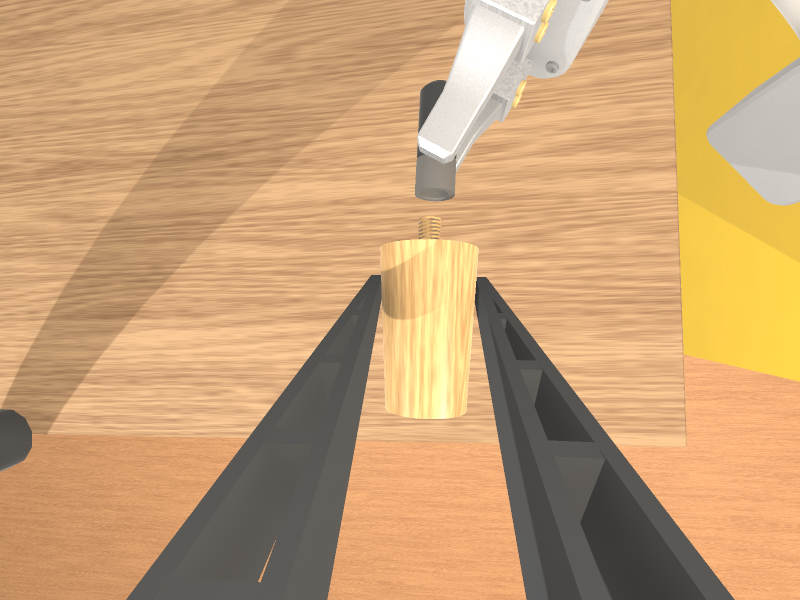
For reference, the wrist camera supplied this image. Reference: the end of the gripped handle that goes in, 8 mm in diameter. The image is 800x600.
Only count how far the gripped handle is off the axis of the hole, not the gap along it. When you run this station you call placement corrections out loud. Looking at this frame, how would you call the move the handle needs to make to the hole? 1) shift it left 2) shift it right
2
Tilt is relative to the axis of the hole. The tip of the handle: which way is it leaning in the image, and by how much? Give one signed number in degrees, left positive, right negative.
1.6°
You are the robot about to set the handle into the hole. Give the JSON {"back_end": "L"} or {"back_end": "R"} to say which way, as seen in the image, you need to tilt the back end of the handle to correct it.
{"back_end": "L"}
